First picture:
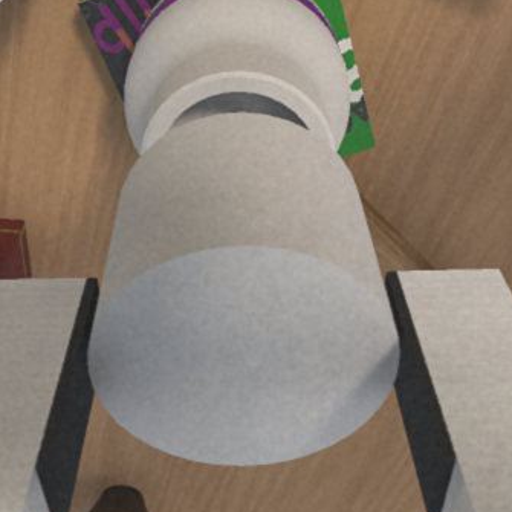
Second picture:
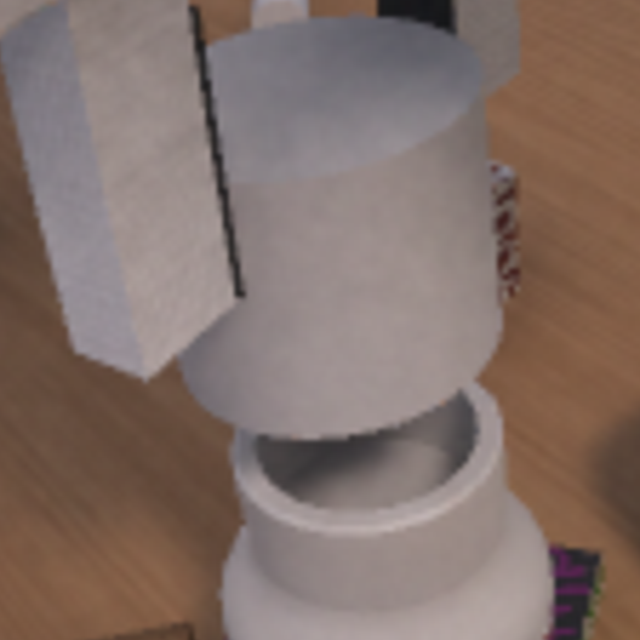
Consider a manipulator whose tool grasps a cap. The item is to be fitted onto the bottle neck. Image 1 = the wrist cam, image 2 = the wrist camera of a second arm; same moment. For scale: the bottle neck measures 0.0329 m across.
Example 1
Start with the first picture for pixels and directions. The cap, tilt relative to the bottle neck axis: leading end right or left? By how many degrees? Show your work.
Leading end at [239, 225]
30 mm back along its center line: [244, 365]
If it were straight, that would be at [242, 357]
The difference has a component of 1.6 px right
At about 8.34 px/mm, that's 1.6 / 8.34 = 0.2 mm
Its rear end leans asin(0.2 / 30) = 0° that way
Answer: 0 deg
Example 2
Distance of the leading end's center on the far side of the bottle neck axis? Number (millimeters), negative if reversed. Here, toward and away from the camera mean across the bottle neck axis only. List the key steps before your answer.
The first picture: leading end at [239, 225], bottle neck at [238, 170]
The second picture: leading end at [340, 334], bottle neck at [366, 432]
Let g be the gap along the axis, d the offset away from the first picture's camera, and s the offset to the right in the first picture
s ≈ 0.0 mm
In the first picture it looks 8.2 mm out along the axis: 0.46 g + 0.89 d = 8.2
In the second picture it looks 11.5 mm out along the axis: 0.76 g + 0.42 d - 0.5 s = 11.5
Solving: g = 14.1 mm, d = 1.9 mm
Answer: 1.9
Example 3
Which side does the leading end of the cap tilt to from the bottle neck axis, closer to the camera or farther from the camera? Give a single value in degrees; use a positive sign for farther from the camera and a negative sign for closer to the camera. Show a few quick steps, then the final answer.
Leading end at [239, 225]
30 mm back along its center line: [244, 365]
If it were straight, that would be at [242, 357]
The difference has a component of 7.7 px farther from the camera
At about 6.13 px/mm, that's 7.7 / 6.13 = 1.3 mm
Its rear end leans asin(1.3 / 30) = 2° that way, so its leading end points closer to the camera
Answer: -2
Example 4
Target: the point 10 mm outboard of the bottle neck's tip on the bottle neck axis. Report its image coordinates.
[239, 200]
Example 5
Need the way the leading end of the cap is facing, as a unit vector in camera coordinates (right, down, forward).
[-0.02, -0.66, 0.75]
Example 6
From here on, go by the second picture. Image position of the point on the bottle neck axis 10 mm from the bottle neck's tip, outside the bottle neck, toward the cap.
[358, 367]
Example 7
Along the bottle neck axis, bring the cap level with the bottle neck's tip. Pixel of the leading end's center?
[352, 427]
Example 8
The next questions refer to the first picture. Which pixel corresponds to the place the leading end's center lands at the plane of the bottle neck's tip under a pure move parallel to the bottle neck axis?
[238, 181]
